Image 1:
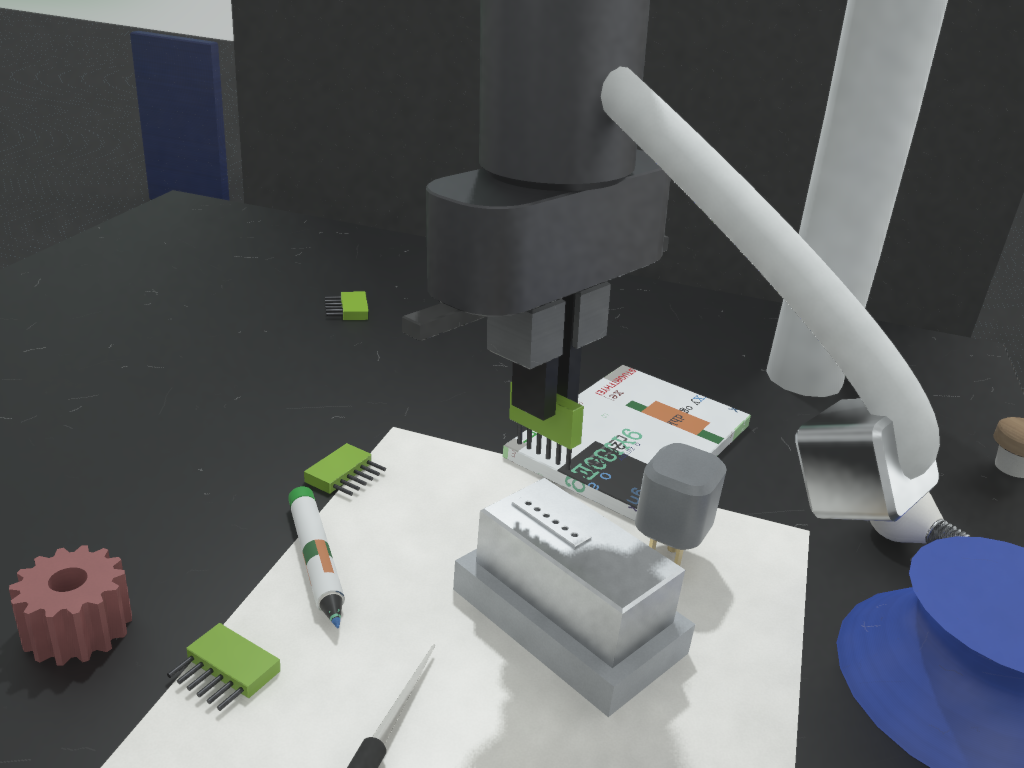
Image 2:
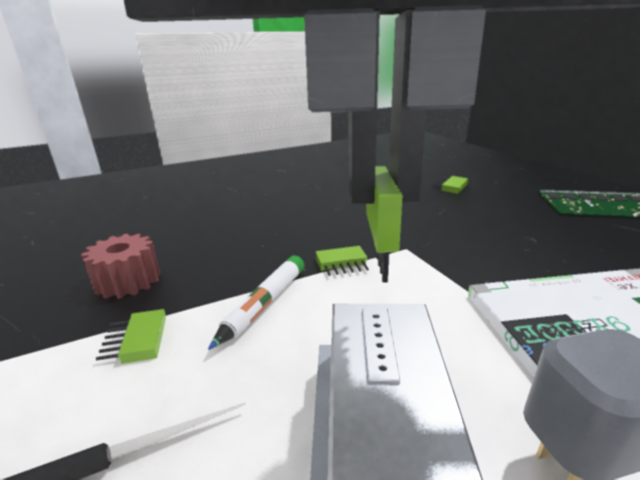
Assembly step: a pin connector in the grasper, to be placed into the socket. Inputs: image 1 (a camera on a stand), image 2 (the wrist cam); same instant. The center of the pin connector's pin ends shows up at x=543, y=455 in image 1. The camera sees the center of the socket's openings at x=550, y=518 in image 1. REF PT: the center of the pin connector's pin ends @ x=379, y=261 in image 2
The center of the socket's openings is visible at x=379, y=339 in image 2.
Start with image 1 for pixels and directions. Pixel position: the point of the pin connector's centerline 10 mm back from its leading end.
x=544, y=433

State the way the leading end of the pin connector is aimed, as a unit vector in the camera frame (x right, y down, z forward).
[-0.03, 0.89, 0.46]

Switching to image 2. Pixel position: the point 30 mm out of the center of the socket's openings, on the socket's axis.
x=384, y=263

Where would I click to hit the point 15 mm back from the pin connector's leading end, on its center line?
x=381, y=218

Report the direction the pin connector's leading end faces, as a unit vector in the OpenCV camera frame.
[0.03, 0.91, 0.42]

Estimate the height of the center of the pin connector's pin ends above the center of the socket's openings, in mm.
26.1 mm

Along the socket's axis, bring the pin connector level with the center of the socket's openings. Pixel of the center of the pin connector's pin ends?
x=375, y=325

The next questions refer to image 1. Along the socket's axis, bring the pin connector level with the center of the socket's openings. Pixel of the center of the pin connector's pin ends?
x=536, y=509

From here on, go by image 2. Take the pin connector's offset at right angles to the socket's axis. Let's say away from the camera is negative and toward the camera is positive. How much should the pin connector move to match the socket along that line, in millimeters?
+7.3 mm

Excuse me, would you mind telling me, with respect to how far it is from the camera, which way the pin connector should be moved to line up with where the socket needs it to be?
Nearer the camera

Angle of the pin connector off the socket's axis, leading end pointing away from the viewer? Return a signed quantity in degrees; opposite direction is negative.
-3

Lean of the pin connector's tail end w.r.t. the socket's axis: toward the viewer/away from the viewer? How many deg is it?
away, 3 degrees

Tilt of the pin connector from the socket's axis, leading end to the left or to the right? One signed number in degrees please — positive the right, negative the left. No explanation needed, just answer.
1

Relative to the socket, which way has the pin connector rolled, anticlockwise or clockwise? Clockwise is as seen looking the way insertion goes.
anticlockwise

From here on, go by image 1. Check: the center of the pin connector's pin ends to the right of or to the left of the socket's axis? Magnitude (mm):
left, 5.9 mm
